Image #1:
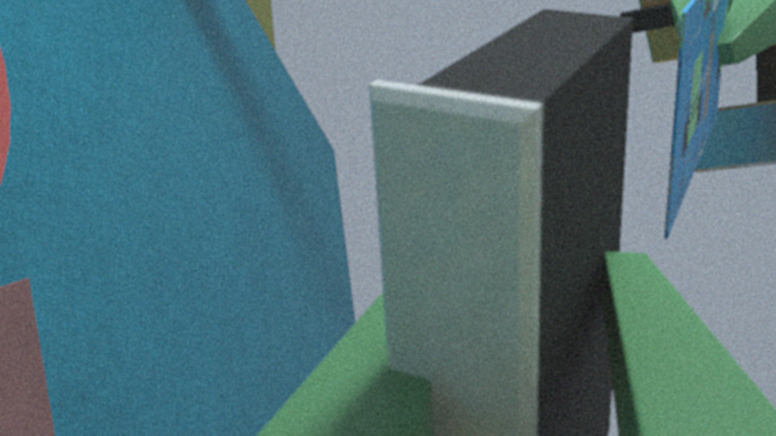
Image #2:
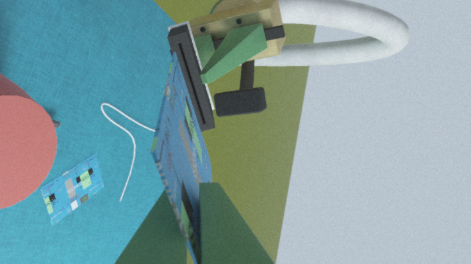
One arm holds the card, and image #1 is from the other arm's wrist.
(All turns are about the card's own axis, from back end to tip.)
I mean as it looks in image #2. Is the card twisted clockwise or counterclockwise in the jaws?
Counterclockwise
